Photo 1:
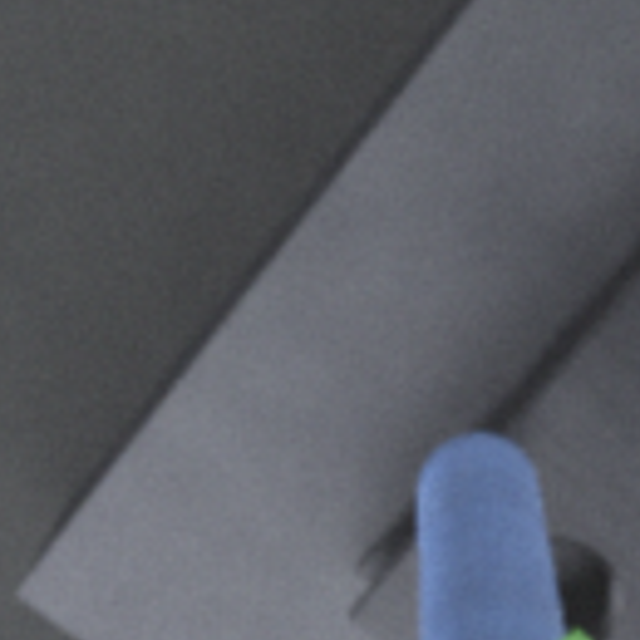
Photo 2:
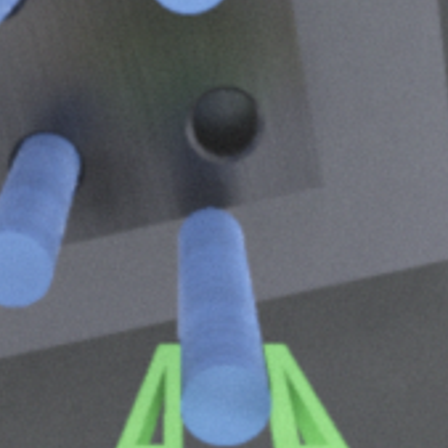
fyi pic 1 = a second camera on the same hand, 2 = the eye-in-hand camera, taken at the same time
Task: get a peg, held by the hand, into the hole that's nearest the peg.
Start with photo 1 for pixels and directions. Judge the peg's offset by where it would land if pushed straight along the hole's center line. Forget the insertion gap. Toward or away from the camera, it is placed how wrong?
Too much toward the camera
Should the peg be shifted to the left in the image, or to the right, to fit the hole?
It should be shifted to the right.
